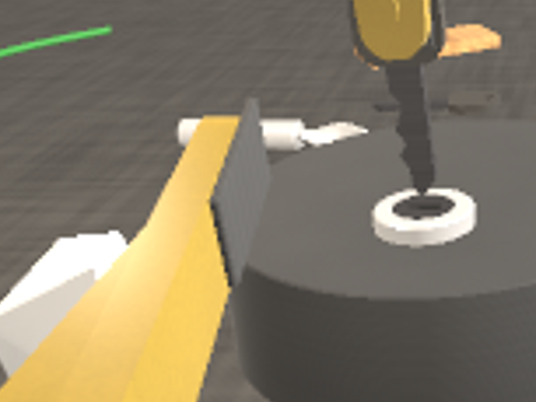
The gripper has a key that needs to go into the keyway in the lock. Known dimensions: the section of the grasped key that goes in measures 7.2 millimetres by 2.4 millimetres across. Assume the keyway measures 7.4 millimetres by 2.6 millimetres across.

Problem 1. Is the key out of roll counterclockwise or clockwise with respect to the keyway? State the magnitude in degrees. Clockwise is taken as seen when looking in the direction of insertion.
Hard to tell from this view: somewhere between 42° clockwise and 5° counterclockwise. I'd look again from closer, or from another side.
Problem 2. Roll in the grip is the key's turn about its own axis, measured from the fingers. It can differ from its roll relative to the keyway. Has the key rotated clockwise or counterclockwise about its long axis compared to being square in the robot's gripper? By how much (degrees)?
Unclear from this view: probably between 17° clockwise and 30° counterclockwise. A closer look or another angle would help.
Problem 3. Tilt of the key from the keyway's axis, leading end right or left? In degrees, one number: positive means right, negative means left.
3
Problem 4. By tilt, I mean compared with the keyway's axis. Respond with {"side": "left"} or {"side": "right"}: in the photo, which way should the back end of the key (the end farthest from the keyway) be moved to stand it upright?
{"side": "right"}
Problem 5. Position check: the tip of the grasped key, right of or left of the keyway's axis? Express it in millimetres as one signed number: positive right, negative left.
-0.1
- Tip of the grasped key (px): [421, 191]
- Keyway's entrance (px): [423, 206]
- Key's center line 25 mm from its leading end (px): [405, 77]
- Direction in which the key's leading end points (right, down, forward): [0.09, 0.94, 0.33]
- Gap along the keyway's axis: 3.5 mm
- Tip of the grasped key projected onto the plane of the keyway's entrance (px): [423, 206]
